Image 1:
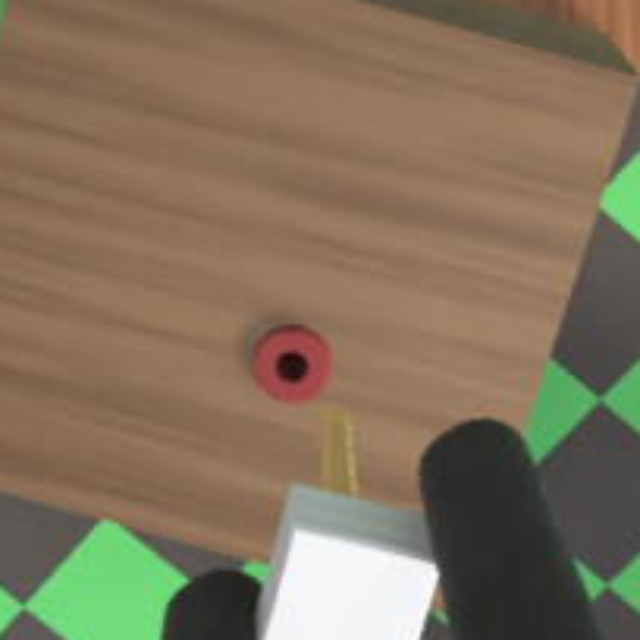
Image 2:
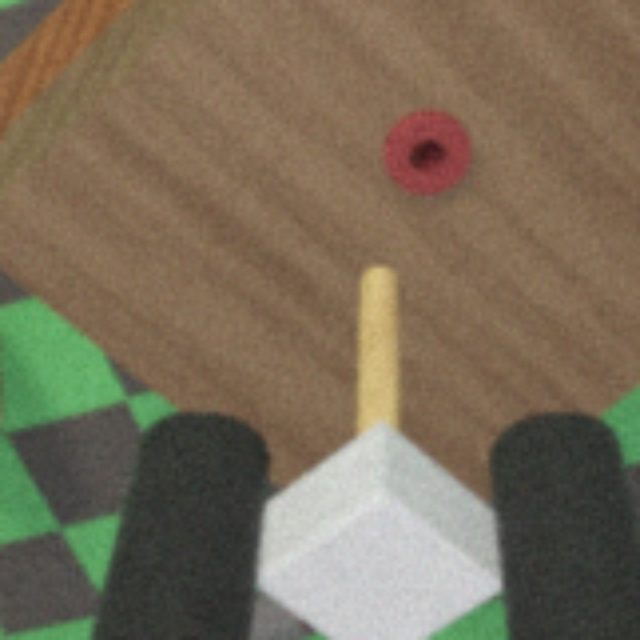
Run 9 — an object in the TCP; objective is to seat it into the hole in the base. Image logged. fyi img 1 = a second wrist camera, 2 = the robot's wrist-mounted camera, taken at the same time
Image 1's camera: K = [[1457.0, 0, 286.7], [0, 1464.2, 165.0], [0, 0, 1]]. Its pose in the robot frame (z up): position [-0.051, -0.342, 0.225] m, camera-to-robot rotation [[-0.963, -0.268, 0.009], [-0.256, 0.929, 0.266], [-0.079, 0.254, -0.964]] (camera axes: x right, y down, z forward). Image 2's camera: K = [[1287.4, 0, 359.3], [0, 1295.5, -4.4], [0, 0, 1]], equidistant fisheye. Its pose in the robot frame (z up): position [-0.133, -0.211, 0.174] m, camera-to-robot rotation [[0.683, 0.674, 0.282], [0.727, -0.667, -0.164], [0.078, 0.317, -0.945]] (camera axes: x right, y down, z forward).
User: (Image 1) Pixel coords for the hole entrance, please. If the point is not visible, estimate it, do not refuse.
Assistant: (291, 367)
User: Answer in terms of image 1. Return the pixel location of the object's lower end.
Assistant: (332, 419)
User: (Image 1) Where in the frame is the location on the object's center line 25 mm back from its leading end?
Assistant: (338, 497)
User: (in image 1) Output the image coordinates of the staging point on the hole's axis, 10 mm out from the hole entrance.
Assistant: (286, 392)
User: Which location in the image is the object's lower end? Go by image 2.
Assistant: (379, 283)
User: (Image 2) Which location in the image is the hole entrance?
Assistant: (428, 157)
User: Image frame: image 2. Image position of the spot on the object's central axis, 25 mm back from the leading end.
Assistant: (379, 406)
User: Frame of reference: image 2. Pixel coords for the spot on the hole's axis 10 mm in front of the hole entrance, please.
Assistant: (437, 188)
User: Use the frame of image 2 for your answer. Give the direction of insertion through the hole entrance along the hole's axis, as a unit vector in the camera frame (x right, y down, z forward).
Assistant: [-0.08, -0.32, 0.95]
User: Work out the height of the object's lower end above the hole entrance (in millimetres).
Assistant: 32.7
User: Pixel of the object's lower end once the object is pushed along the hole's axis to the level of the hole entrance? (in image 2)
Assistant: (358, 165)
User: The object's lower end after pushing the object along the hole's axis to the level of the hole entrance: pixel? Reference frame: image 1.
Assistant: (342, 332)
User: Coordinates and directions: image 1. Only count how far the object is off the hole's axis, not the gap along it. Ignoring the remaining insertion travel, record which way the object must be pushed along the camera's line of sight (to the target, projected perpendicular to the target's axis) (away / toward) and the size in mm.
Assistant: Away, 7.2 mm
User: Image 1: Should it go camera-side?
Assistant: No.
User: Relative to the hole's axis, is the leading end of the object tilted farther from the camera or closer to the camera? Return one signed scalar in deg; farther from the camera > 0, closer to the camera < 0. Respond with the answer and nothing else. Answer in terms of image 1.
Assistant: 3
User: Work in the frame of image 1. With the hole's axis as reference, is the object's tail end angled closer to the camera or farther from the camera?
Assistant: Closer
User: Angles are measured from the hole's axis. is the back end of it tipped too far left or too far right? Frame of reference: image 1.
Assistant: right
